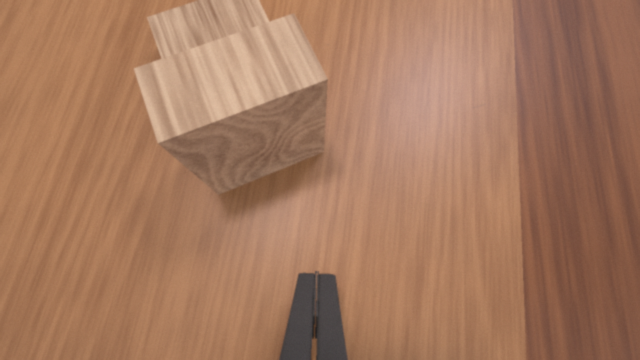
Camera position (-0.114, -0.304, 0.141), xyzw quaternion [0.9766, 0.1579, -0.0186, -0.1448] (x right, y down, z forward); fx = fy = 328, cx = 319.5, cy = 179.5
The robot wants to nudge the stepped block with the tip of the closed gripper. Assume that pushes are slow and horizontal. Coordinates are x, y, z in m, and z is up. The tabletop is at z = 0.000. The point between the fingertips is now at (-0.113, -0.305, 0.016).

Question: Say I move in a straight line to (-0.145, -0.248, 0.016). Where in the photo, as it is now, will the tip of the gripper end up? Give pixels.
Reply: (288, 121)

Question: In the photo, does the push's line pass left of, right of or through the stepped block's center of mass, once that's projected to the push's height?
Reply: Right of it

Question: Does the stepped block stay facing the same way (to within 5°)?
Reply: No.
